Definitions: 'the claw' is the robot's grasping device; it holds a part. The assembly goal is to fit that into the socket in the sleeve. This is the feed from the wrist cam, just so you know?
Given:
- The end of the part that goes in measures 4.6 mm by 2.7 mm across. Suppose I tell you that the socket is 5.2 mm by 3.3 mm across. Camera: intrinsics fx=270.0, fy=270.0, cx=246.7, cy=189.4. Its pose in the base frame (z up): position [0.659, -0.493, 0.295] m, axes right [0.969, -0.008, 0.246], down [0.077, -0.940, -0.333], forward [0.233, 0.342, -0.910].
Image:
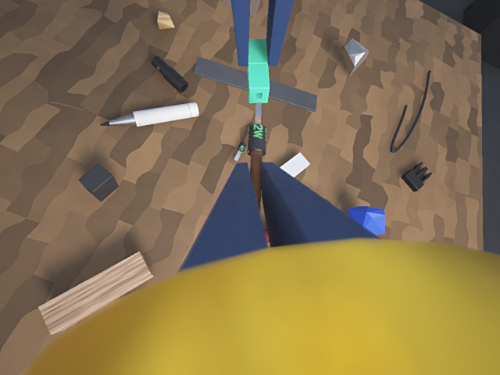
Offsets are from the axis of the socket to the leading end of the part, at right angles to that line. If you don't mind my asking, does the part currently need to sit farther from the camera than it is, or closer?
farther
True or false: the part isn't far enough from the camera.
True
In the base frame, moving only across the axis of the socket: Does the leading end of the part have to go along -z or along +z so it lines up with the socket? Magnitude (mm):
2.4 mm -z
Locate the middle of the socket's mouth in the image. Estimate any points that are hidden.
(258, 96)
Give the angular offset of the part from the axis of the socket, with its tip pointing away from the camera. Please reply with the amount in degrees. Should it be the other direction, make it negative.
0
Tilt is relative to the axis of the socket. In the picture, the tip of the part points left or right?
right
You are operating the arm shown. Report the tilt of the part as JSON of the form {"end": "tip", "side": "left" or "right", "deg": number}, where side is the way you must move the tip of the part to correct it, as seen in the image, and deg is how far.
{"end": "tip", "side": "left", "deg": 5}
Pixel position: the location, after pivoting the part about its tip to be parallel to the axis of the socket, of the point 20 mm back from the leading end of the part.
(260, 141)
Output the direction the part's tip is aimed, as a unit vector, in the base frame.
[0.05, 1.00, 0.04]
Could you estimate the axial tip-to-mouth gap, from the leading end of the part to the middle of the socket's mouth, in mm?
7.2
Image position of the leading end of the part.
(258, 104)
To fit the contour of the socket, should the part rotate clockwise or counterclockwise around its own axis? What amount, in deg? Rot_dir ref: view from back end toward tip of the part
Can't tell exactly from this view: somewhere between 7° clockwise and 34° counterclockwise. A closer look or another angle would help.
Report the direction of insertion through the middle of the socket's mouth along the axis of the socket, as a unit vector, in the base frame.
[-0.03, 1.00, 0.02]
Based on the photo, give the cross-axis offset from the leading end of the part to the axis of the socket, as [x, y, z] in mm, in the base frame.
[1.2, 0.1, -2.4]
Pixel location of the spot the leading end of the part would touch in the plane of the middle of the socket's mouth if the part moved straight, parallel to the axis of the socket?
(257, 92)
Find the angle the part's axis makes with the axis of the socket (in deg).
5
